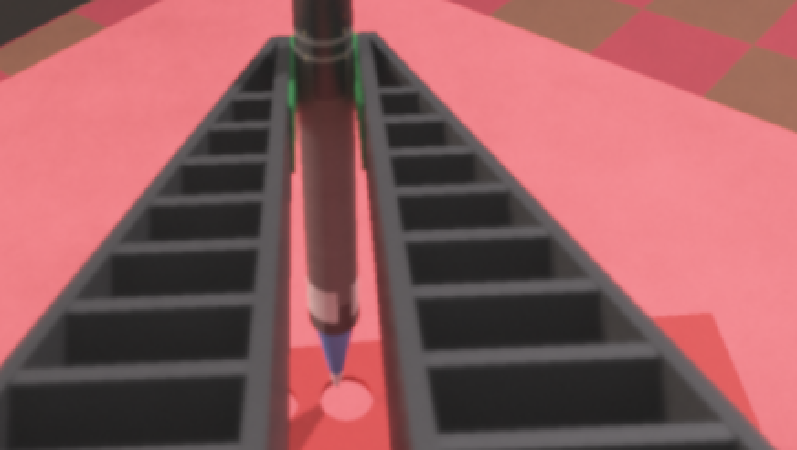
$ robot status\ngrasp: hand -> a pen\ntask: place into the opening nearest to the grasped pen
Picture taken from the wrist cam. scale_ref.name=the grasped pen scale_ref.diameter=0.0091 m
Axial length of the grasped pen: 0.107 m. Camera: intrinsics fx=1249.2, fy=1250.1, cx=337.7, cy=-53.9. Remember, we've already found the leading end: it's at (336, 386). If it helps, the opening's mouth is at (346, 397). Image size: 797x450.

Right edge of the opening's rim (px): (372, 396)
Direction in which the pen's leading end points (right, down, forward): [0.02, 0.84, 0.54]
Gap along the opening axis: 2.2 mm
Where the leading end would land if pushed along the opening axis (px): (337, 393)

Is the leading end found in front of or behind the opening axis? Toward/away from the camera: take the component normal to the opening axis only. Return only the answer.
Behind

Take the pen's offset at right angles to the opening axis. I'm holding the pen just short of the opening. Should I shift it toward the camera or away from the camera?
I should shift it toward the camera.
